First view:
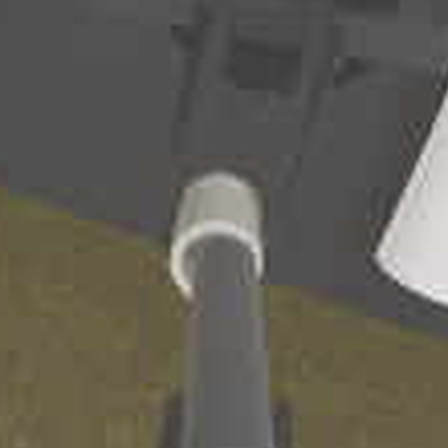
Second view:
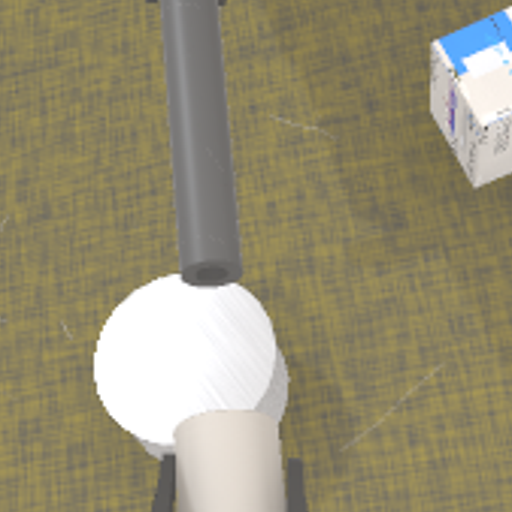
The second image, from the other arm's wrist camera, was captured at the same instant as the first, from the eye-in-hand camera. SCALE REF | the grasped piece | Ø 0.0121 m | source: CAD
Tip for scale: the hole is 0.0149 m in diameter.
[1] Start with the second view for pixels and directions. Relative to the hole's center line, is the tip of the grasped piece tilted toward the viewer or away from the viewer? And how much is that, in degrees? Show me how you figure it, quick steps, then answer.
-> Tip at [211, 274]
50 mm back along its center line: [193, 50]
If it were straight, that would be at [194, 68]
The difference has a component of 19.7 px toward the viewer
At about 3.64 px/mm, that's 19.7 / 3.64 = 5.4 mm
Its back end leans asin(5.4 / 50) = 6° that way, so its tip points away from the viewer
Answer: away, 6°
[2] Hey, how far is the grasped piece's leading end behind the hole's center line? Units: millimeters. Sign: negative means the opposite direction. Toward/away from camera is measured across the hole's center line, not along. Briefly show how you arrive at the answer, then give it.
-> The second view: tip at [211, 274], hole at [225, 428]
The first view: tip at [224, 266], hole at [215, 264]
Let g be the gap along the axis, d the offset away from the second view's camera, and s the offset to the right in the second view
s ≈ -0.3 mm
In the second view it looks 29.5 mm out along the axis: 0.93 g - 0.36 d = 29.5
In the first view it looks 0.3 mm out along the axis: 0.4 g + 0.91 d - 0.12 s = 0.3
Solving: g = 27.2 mm, d = -11.7 mm
Answer: -11.7
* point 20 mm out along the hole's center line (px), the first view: [213, 304]
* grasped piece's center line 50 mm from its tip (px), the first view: [226, 366]
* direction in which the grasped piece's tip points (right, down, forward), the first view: [0.01, -0.38, 0.92]
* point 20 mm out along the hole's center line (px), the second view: [217, 335]
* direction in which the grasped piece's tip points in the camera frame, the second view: [0.08, 0.97, -0.24]
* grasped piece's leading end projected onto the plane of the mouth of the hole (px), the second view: [222, 405]
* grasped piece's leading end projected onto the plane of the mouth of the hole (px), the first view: [227, 215]
